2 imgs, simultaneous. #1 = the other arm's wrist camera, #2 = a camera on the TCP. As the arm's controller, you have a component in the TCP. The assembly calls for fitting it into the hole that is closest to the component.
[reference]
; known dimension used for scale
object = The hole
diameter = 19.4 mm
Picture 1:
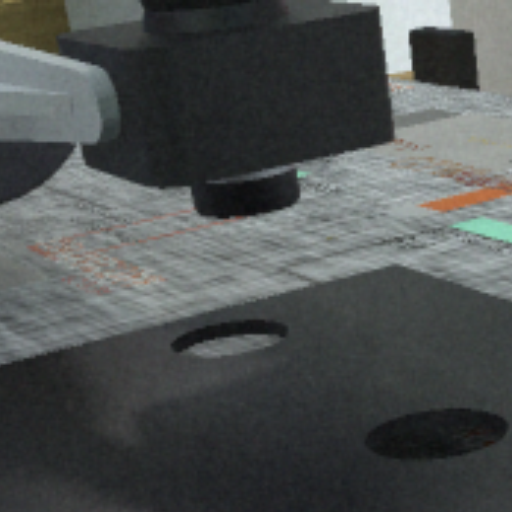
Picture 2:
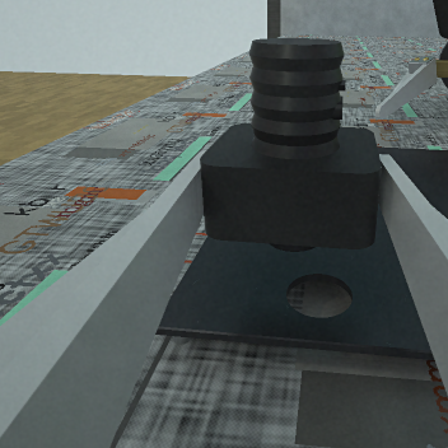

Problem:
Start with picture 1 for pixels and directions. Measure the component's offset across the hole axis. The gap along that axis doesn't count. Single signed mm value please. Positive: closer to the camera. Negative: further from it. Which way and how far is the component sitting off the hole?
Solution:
-3.3
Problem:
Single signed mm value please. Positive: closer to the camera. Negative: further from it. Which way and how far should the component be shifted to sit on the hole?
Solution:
3.3
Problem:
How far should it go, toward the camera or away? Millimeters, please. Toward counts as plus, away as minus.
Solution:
+3.3 mm
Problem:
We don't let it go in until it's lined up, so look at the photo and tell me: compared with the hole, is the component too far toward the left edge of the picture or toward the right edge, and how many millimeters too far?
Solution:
Toward the right edge, 6.7 mm
